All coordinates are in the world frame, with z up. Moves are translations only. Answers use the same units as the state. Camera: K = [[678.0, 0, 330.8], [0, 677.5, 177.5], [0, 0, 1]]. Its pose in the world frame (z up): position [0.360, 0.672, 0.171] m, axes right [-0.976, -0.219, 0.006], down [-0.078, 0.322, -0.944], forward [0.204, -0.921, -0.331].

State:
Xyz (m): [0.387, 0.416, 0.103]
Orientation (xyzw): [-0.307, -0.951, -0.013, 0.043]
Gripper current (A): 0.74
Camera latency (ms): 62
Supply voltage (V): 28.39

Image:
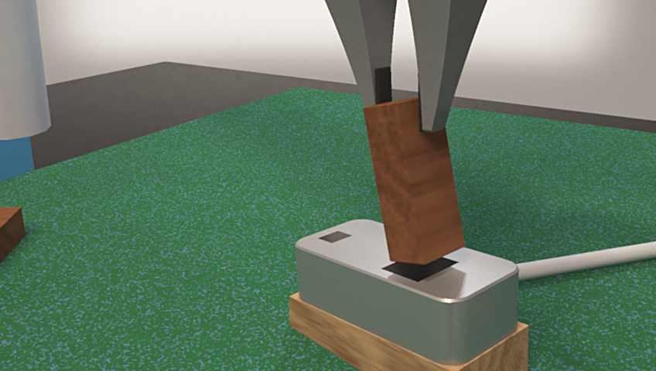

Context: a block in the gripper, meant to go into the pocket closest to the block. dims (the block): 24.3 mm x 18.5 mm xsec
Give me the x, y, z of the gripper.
[0.387, 0.416, 0.103]
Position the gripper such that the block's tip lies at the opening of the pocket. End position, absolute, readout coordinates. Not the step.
[0.390, 0.414, 0.097]
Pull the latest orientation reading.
[-0.307, -0.951, -0.013, 0.043]
